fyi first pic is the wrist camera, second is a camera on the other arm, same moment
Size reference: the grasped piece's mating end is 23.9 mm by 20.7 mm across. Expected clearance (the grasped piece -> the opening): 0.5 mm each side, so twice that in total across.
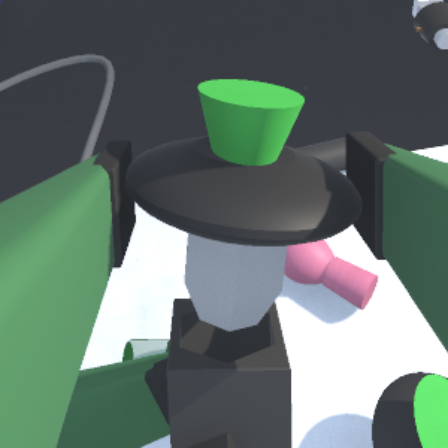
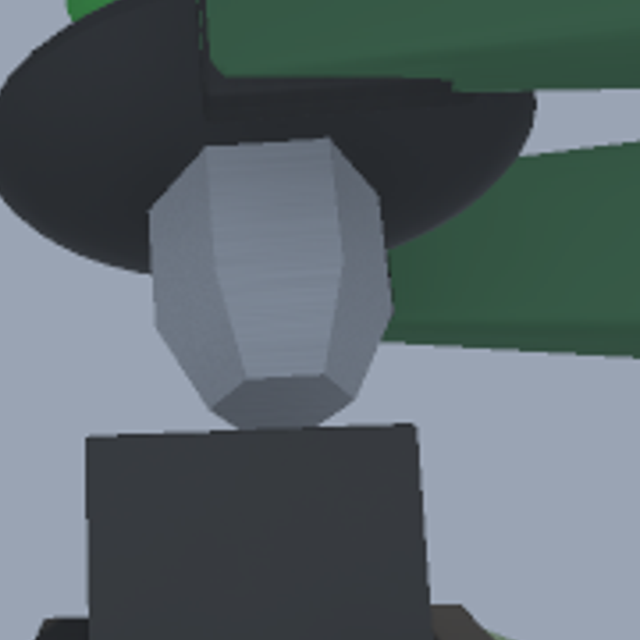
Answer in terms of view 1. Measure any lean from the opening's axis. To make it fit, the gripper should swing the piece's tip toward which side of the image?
Right
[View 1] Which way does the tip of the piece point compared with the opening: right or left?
Left
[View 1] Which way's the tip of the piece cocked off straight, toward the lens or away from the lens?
Toward
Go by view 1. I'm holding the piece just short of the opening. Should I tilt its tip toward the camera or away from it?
Away from the camera.
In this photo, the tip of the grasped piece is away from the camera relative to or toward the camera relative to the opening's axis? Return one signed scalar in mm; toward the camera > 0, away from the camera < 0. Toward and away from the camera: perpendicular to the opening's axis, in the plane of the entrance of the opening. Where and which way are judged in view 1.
3.9
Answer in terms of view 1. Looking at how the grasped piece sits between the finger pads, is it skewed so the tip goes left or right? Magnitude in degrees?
Left, 7°
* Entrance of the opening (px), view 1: [225, 329]
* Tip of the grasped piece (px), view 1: [227, 313]
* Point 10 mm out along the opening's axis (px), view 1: [224, 289]
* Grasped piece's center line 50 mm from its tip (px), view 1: [249, 93]
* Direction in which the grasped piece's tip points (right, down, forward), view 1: [-0.08, 0.99, 0.15]
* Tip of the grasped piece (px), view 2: [281, 404]
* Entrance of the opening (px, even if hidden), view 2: [244, 467]
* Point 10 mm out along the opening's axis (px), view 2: [240, 369]
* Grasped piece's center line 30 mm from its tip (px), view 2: [257, 148]
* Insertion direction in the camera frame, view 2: [0.03, 0.98, -0.22]
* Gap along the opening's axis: 6.3 mm
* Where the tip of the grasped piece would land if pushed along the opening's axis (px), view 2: [285, 467]
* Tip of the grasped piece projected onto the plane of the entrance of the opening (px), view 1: [228, 339]
